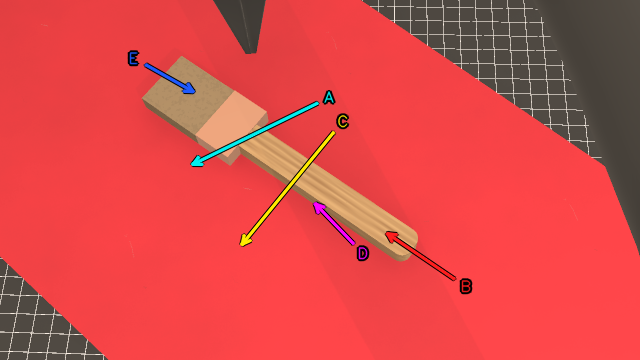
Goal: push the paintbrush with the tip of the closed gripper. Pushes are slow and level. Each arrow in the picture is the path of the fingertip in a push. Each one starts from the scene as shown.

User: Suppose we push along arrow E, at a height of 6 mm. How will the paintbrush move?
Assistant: It slides along with almost no turn.

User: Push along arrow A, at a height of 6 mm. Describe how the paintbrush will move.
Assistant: It slides, and turns counterclockwise by about 20° (seen from above).
